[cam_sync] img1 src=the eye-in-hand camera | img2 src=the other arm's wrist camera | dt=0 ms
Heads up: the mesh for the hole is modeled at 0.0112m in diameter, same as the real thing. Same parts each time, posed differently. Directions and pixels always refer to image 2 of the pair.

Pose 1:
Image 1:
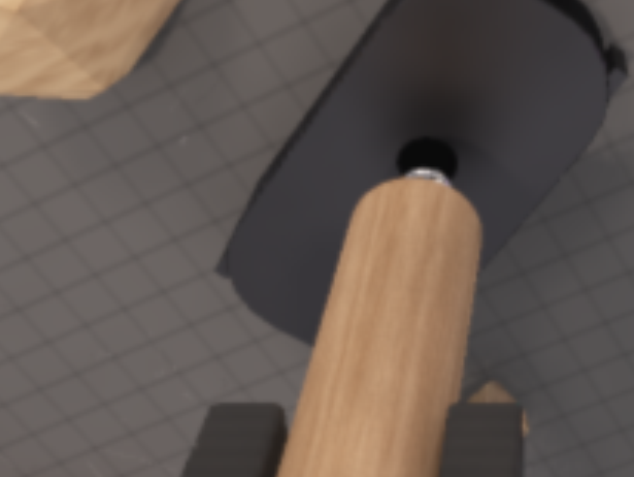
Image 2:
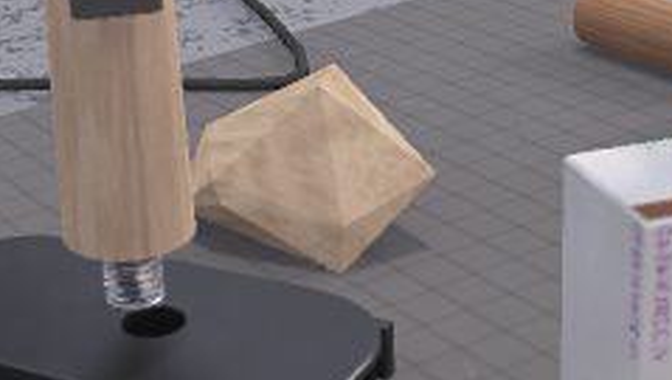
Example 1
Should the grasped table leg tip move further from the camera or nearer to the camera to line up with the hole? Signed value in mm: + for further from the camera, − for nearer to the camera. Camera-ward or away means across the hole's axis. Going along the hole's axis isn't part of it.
0

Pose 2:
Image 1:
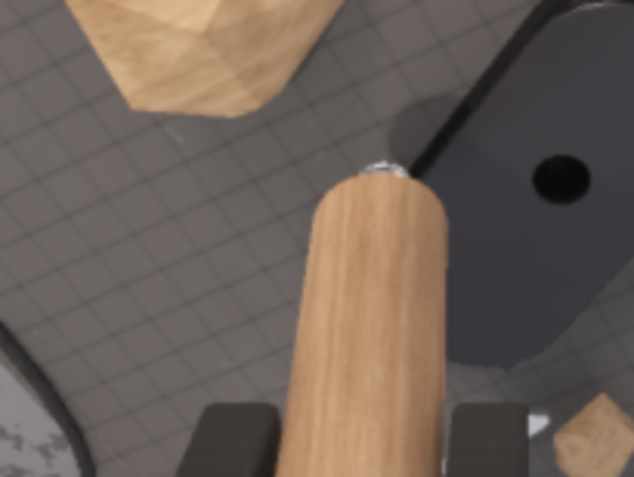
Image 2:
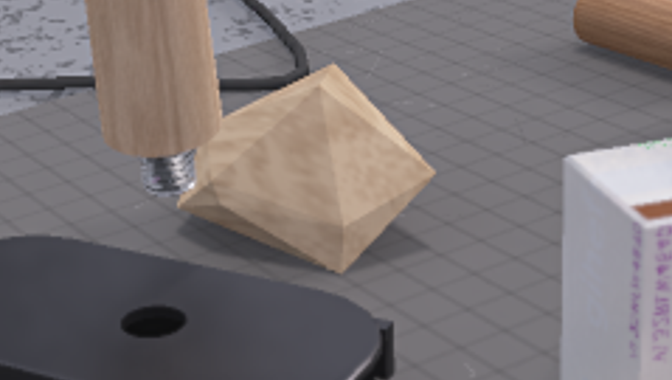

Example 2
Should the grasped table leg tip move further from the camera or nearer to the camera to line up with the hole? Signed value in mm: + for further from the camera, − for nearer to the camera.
-32

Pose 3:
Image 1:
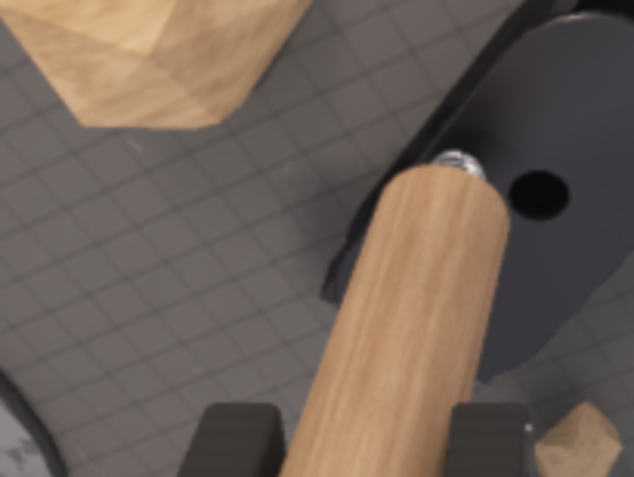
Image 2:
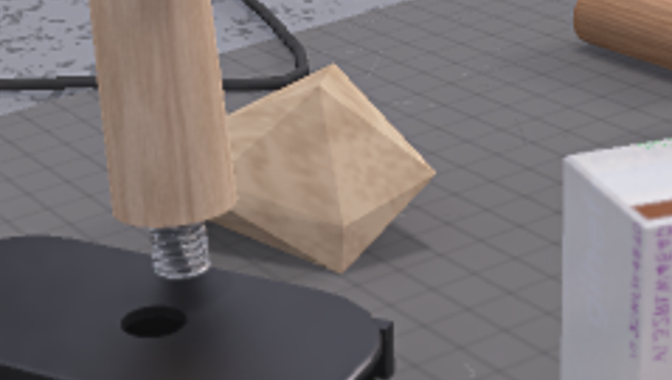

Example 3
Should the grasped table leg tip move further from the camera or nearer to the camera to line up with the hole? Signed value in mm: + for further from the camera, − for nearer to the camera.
-15

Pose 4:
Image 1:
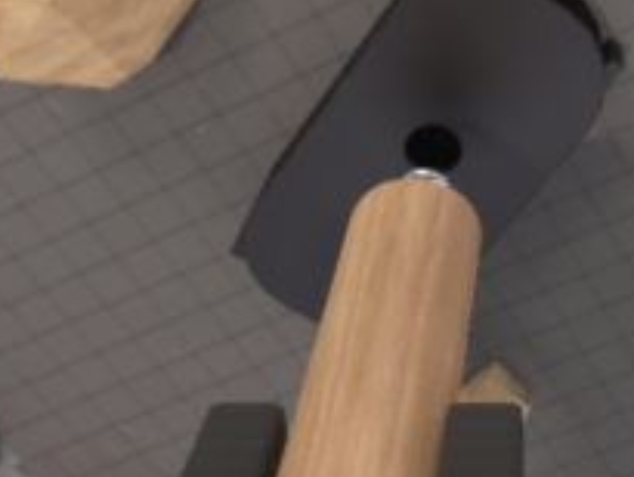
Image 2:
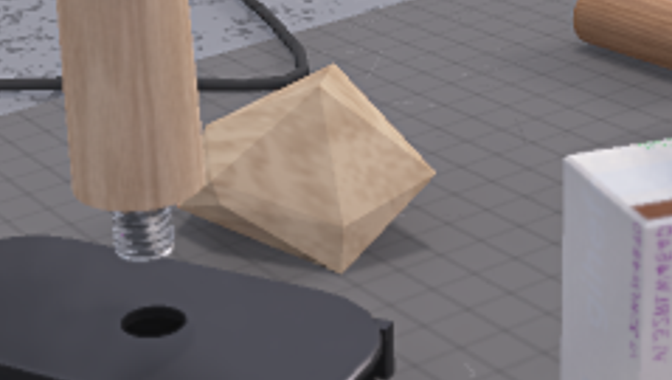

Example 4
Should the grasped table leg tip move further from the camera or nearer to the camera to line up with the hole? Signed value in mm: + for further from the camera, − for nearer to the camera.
0
